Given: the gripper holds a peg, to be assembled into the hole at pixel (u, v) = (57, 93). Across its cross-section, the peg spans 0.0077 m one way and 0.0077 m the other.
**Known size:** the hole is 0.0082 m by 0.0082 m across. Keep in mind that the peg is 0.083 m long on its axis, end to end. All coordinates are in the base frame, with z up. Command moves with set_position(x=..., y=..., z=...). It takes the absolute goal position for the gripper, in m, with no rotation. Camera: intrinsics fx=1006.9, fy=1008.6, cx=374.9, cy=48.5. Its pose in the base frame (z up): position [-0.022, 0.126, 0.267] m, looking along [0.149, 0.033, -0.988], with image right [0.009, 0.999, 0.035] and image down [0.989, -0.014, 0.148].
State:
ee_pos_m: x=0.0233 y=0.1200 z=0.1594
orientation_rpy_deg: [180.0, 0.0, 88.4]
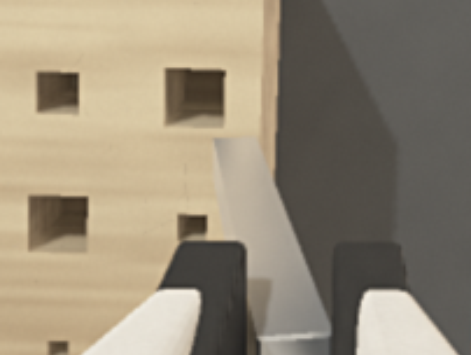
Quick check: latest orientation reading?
[180.0, 0.0, 88.4]
